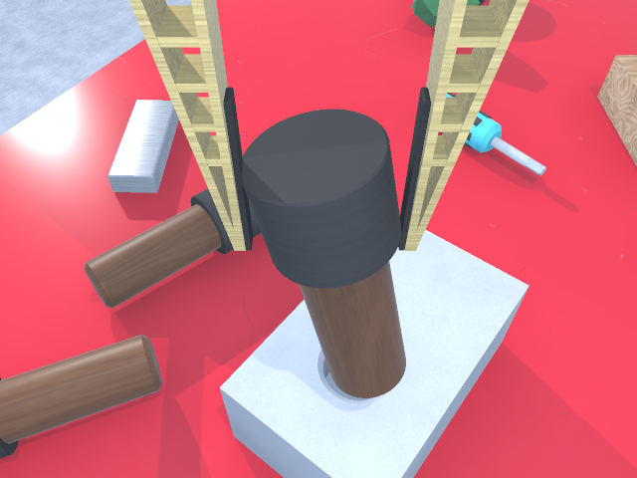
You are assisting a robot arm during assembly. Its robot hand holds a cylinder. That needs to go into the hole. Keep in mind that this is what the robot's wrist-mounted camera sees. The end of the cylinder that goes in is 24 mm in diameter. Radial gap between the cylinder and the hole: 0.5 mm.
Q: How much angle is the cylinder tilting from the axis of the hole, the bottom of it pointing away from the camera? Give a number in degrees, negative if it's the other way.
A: -2

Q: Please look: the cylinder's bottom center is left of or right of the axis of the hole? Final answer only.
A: right

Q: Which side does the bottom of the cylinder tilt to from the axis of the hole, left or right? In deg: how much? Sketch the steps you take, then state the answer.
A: Bottom at [368, 366]
50 mm back along its center line: [341, 261]
If it were straight, that would be at [381, 270]
The difference has a component of 41.8 px left
At about 4.01 px/mm, that's 41.8 / 4.01 = 10.4 mm
Its back end leans asin(10.4 / 50) = 12° that way, so its bottom points right
Answer: right, 12°

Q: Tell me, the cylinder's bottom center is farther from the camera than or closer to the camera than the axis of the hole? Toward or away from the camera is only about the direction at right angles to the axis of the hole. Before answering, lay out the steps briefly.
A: Bottom at [368, 366], hole at [358, 364]
Gap along the axis ≈ 20.0 mm
Pushed straight in, it lands at [364, 394]
Its miss has a component of 28.2 px closer to the camera
Scale that way ≈ 2.65 px/mm
Offset = 28.2 / 2.65 = 10.6 mm
Answer: closer
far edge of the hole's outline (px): [362, 334]
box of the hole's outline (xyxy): [323, 334, 393, 398]
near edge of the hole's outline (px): [354, 397]
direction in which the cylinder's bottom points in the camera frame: [0.20, 0.69, 0.70]
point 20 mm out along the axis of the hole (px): [361, 335]
